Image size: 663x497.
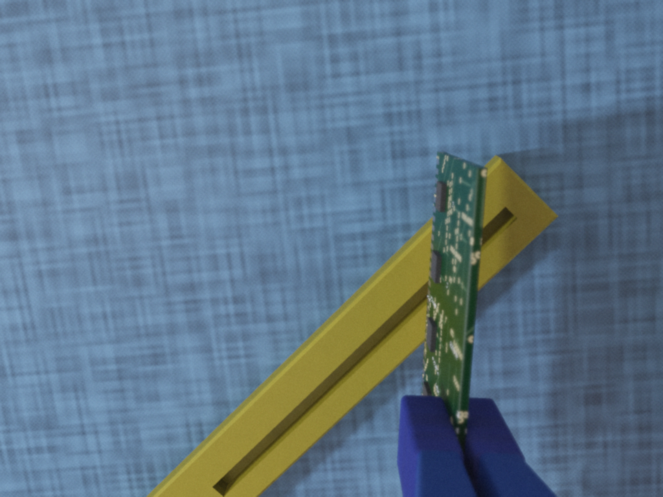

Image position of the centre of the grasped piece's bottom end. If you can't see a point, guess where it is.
x=425, y=371
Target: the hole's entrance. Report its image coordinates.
x=356, y=359
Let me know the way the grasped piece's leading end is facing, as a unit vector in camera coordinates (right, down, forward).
[0.01, -0.18, 0.98]
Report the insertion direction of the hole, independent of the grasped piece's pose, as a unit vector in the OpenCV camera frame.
[0.04, -0.23, 0.97]
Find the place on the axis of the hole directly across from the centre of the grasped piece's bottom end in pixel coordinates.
x=356, y=377
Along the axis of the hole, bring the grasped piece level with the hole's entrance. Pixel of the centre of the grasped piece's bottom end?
x=422, y=353
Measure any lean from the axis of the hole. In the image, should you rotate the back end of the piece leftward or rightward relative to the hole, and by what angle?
Leftward, 2°
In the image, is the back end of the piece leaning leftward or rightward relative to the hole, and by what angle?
Rightward, 2°
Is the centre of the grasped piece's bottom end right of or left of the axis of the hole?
Right
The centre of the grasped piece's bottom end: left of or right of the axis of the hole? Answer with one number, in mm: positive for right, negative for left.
15.5
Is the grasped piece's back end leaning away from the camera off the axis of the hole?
No
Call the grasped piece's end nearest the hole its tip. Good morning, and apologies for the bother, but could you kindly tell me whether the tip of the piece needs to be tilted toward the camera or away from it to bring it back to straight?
Toward
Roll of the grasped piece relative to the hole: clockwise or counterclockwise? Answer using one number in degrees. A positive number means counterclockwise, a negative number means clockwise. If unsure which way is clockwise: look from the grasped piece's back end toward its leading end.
42
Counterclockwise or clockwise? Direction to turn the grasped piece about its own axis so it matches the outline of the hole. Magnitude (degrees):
Clockwise, 42°
